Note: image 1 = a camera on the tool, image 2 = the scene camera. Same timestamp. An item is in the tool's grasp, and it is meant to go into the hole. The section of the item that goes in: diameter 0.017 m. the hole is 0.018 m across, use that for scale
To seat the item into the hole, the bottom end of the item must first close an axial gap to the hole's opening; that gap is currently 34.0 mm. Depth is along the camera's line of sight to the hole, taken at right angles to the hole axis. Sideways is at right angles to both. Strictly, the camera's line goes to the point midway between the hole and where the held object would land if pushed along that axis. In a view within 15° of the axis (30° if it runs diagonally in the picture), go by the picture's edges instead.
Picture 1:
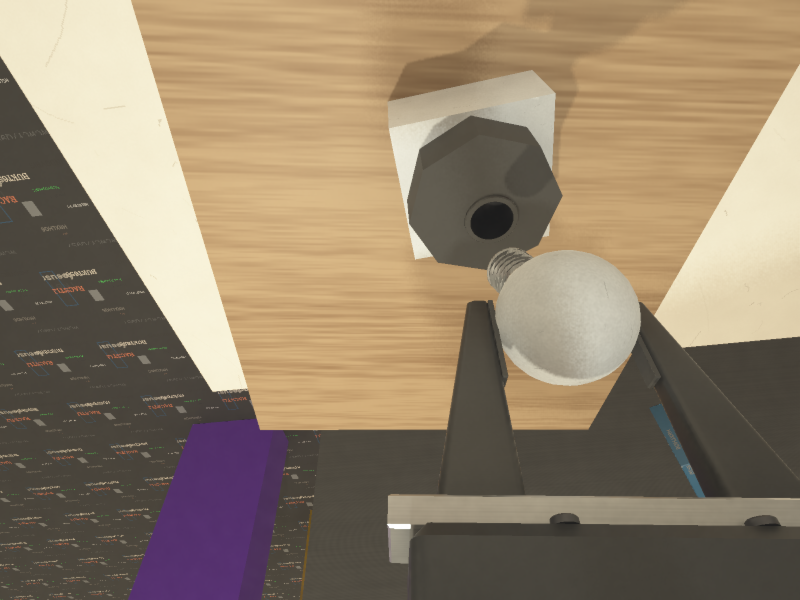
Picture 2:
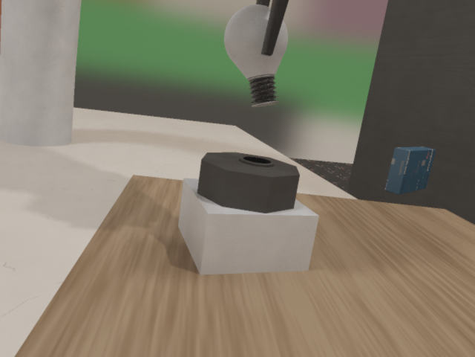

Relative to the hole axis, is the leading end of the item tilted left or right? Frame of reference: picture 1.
Left

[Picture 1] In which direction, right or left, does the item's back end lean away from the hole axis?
Right

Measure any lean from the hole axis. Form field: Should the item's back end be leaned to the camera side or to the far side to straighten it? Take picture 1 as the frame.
The back end should be leaned 10.6° to the far side.

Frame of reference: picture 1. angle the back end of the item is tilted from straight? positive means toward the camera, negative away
+10.6°
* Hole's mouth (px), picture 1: (491, 221)
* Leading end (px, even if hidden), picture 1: (508, 268)
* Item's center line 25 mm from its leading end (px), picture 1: (540, 297)
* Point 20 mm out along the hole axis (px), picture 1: (501, 248)
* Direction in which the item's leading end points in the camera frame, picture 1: [-0.17, -0.43, 0.89]
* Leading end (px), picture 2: (265, 105)
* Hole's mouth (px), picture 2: (257, 160)
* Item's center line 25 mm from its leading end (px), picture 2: (259, 63)
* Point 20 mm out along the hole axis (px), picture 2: (262, 128)
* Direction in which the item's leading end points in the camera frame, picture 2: [0.15, 0.98, 0.11]
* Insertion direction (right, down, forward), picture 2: [-0.14, 0.96, 0.22]
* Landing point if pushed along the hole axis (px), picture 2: (256, 160)
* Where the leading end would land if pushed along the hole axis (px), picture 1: (490, 220)

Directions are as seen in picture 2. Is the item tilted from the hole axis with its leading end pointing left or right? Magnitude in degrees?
Right, 16.9°
